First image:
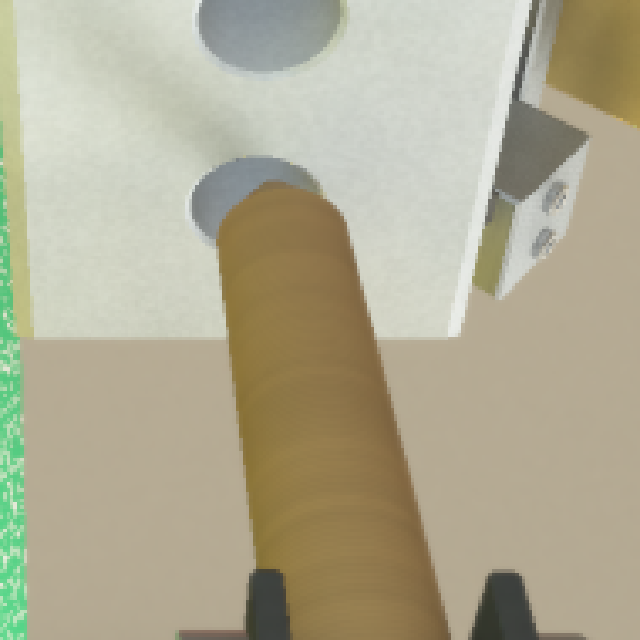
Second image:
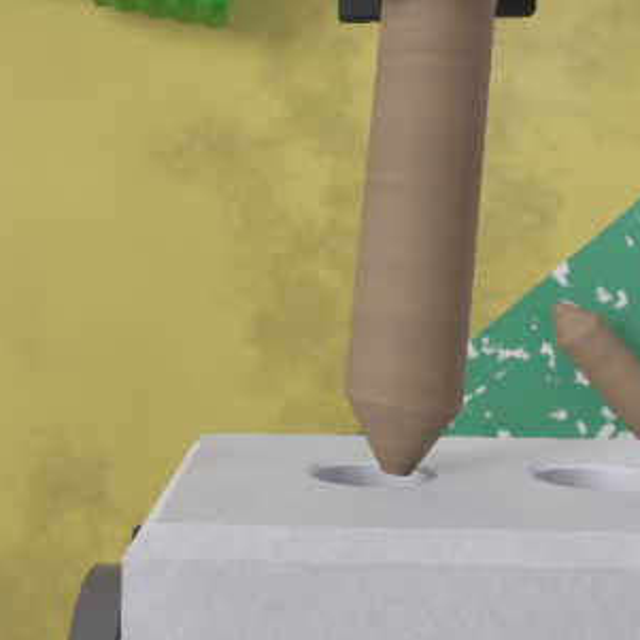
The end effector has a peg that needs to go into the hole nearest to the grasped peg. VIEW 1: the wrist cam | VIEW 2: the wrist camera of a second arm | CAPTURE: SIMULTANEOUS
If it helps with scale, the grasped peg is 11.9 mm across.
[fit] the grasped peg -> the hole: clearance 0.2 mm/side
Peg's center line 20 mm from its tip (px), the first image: [301, 342]

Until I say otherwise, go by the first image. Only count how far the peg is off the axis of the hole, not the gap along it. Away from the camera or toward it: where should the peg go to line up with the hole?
Away from it

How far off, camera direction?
2 mm too close to the camera.
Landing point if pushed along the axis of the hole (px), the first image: [272, 189]
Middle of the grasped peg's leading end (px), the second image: [396, 472]
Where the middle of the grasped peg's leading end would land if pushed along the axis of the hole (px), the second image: [396, 475]
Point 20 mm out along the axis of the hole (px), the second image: [367, 274]

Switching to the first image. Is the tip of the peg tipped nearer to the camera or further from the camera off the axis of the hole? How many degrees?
6 deg further

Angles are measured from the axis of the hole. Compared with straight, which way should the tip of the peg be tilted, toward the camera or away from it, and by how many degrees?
Toward the camera, 6°
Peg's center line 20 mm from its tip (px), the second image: [414, 272]
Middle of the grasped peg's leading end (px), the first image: [273, 191]
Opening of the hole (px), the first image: [255, 207]
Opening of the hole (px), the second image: [370, 472]

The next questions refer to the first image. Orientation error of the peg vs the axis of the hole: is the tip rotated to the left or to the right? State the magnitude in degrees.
1 deg left

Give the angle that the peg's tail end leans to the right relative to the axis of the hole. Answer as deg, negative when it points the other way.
+1

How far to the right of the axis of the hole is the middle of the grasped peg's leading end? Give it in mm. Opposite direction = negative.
+2

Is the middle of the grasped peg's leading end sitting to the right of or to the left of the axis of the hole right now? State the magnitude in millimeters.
2 mm right

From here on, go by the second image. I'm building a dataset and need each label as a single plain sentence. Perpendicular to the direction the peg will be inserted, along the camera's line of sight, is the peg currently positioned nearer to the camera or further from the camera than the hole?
It is positioned nearer to the camera.
